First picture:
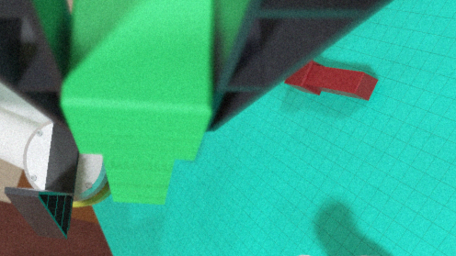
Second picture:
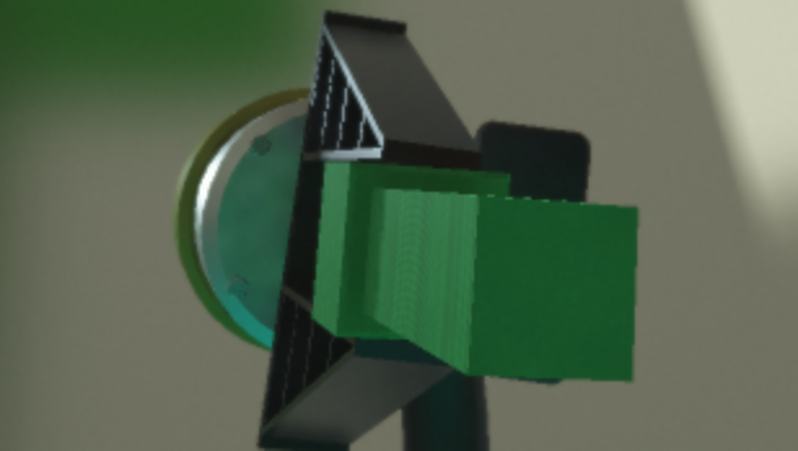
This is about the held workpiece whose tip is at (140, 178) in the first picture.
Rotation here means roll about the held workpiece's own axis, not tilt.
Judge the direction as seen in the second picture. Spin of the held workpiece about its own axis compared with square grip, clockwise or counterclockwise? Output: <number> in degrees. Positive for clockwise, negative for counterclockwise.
-4
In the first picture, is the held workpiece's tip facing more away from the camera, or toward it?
Away
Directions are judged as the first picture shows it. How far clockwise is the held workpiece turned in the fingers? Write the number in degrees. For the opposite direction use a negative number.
4
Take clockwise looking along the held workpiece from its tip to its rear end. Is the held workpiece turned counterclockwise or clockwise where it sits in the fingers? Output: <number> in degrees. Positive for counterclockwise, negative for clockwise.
4
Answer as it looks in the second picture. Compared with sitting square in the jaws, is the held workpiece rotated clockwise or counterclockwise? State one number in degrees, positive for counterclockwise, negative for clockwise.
4
